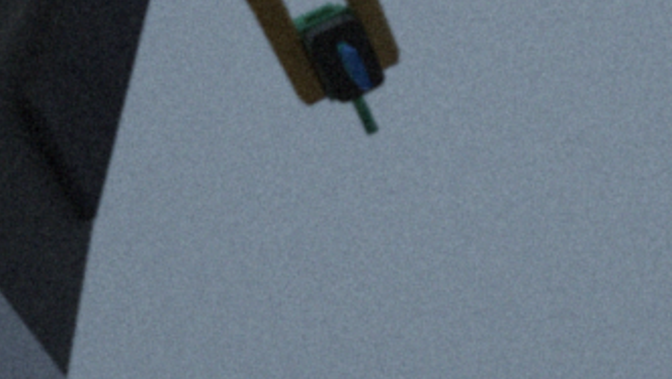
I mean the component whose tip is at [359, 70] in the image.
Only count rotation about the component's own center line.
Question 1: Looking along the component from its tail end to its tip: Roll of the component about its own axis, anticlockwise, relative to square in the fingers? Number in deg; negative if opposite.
0
